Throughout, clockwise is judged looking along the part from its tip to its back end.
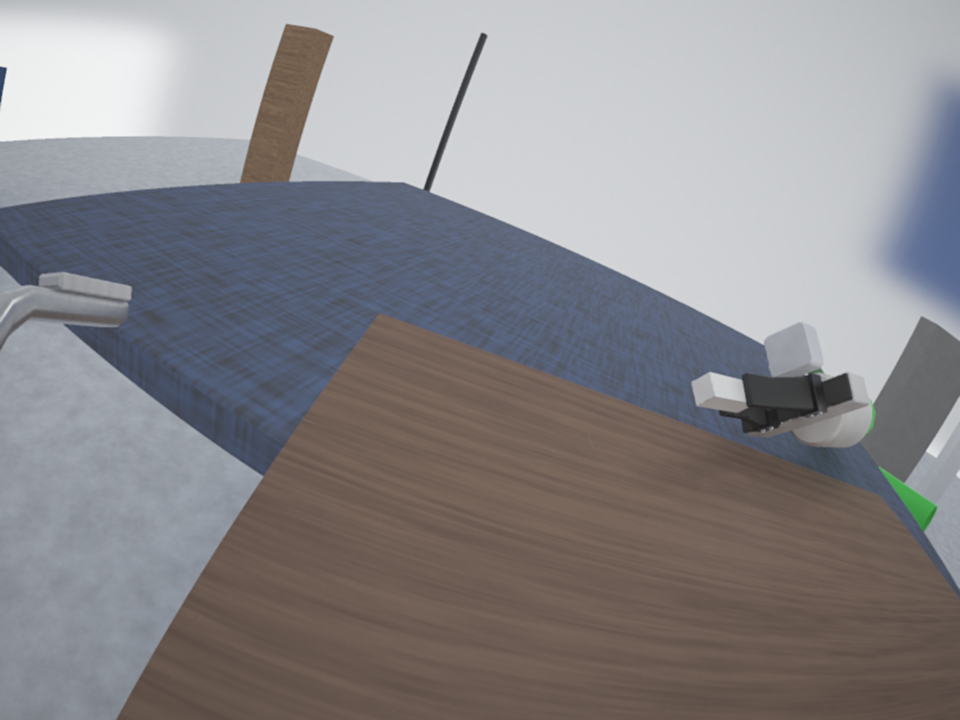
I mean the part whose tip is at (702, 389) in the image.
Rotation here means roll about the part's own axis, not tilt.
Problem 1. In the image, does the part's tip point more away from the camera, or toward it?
toward
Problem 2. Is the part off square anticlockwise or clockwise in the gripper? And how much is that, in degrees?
anticlockwise, 6°
